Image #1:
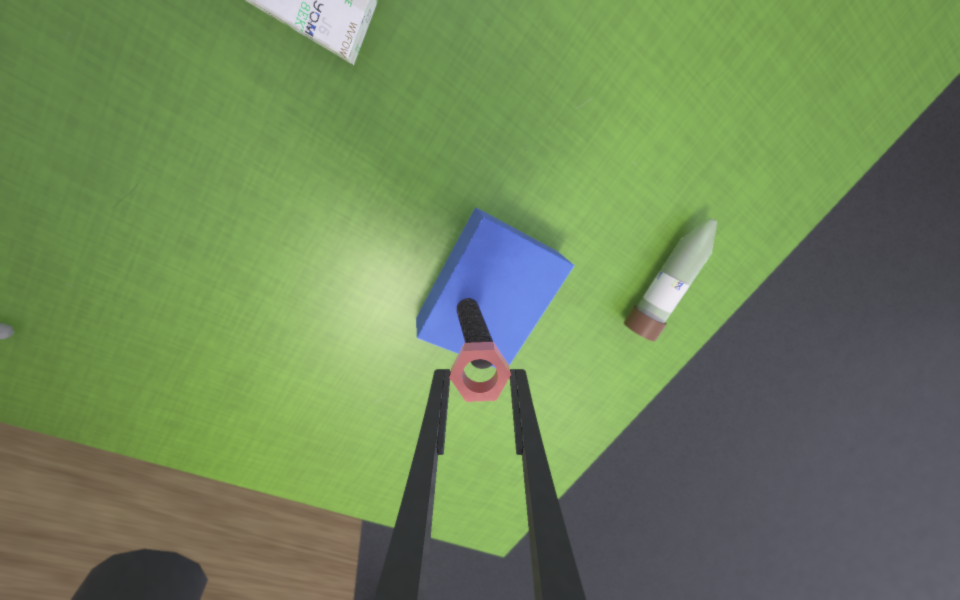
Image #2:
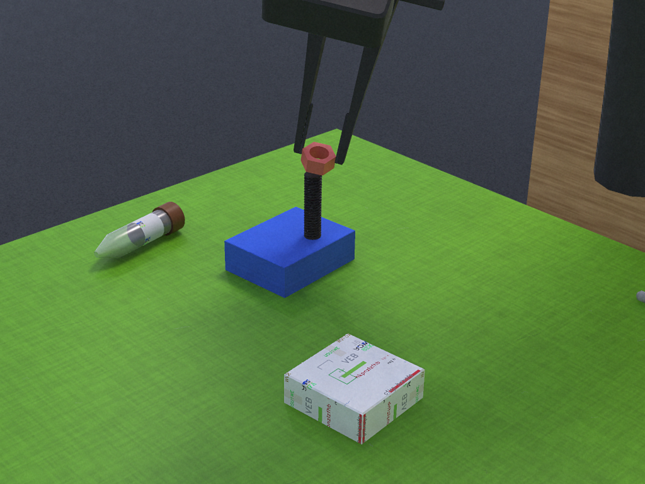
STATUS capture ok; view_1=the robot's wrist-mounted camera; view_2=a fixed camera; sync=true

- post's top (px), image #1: (483, 357)
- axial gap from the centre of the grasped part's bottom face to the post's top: 7.1 mm
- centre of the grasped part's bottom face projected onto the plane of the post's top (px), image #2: (317, 174)
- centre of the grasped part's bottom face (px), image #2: (317, 164)
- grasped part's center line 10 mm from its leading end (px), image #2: (319, 152)
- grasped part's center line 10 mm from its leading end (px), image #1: (480, 376)
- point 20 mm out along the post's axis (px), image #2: (313, 145)
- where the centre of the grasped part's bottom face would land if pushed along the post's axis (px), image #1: (476, 356)
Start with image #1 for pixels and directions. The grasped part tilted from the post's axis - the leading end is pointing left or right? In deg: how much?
5.6° right
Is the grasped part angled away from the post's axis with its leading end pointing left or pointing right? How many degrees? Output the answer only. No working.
5.6° right
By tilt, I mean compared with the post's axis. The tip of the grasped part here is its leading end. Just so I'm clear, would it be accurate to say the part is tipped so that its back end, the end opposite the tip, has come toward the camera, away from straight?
Yes
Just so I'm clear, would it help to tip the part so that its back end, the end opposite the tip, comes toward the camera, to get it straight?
No
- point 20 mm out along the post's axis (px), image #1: (494, 388)
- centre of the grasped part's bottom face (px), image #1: (480, 366)
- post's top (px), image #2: (313, 173)
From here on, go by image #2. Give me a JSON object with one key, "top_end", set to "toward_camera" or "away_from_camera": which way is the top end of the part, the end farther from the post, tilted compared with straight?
{"top_end": "toward_camera"}
